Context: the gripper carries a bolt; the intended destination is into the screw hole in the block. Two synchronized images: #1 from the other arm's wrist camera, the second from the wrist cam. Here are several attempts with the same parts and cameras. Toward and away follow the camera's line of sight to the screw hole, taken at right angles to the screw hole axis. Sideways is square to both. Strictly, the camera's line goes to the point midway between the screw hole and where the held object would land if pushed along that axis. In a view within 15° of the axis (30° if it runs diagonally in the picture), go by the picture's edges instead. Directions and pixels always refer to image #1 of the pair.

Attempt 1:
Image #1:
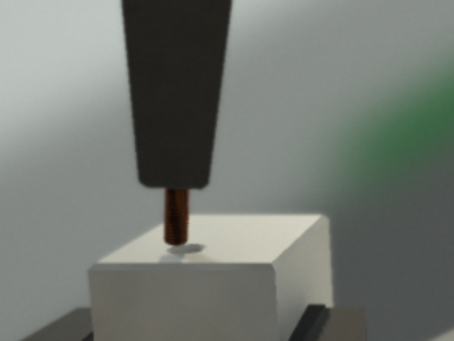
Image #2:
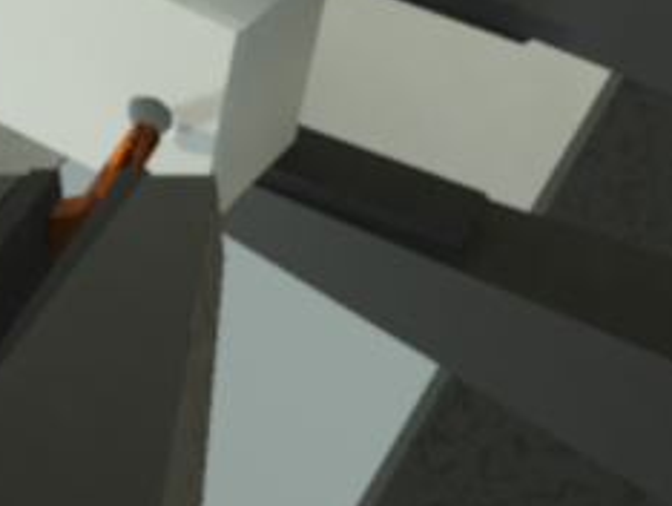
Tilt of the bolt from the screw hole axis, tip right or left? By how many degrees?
Left, 5 degrees

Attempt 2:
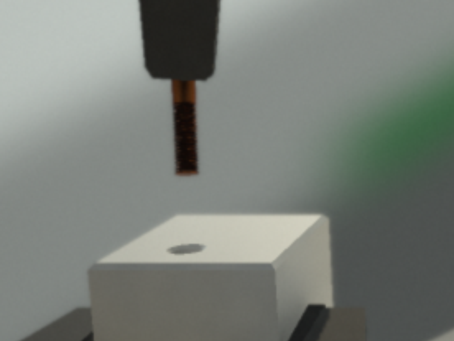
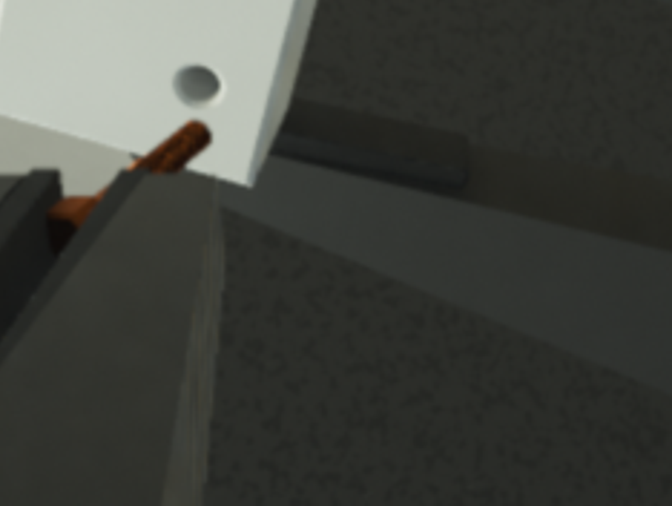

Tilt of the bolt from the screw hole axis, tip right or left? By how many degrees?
Left, 2 degrees

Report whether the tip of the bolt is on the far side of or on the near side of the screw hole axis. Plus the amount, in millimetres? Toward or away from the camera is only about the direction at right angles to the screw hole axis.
Near side, 3 mm

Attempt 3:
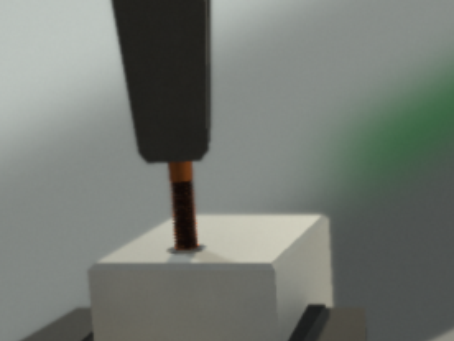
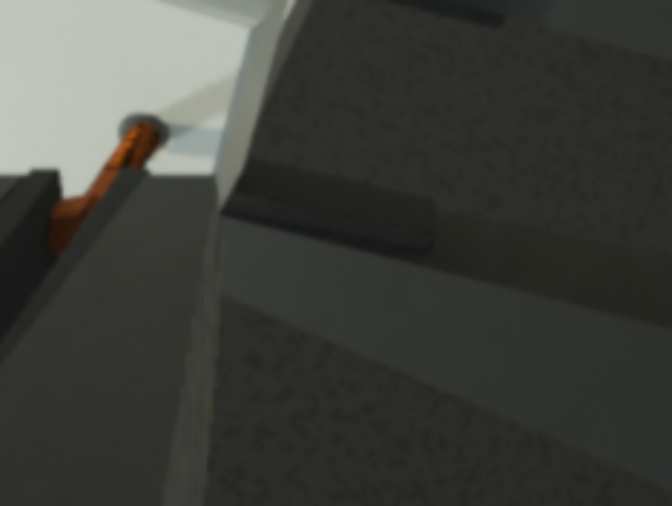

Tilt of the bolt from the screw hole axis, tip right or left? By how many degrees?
0 degrees

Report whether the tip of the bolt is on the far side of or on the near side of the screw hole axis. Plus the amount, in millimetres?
0 mm
